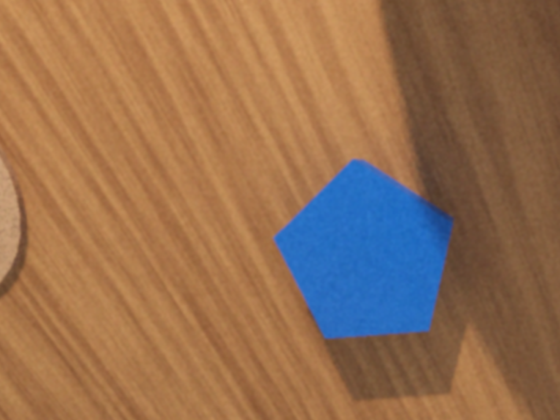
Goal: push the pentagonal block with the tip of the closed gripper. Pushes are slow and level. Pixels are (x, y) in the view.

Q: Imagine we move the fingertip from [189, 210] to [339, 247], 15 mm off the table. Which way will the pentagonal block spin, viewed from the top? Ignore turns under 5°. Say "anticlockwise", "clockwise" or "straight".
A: straight

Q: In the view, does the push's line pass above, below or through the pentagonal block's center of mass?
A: Through it

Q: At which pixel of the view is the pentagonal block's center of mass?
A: [371, 256]

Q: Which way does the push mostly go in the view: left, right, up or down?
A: right
